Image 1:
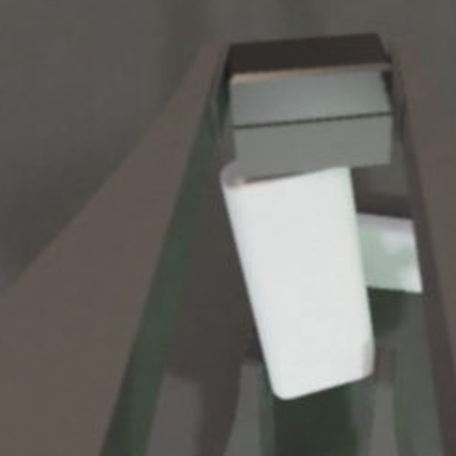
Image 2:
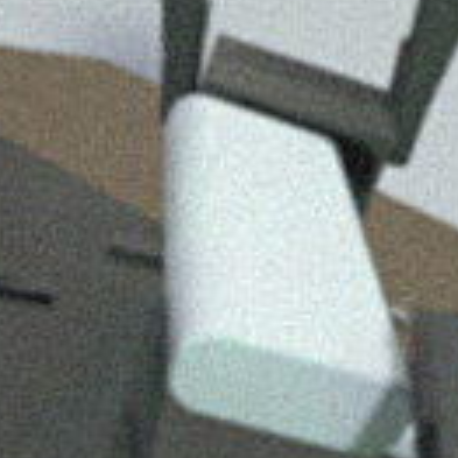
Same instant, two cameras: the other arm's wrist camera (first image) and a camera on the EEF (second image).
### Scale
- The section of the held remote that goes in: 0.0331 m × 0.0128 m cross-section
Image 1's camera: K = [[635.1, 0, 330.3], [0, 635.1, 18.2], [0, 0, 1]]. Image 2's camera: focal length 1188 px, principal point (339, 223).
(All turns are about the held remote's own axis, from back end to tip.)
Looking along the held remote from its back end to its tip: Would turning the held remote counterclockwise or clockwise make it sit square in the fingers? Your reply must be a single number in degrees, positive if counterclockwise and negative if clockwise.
+22
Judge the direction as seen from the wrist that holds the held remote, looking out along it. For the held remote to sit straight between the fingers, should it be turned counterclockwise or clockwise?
counterclockwise
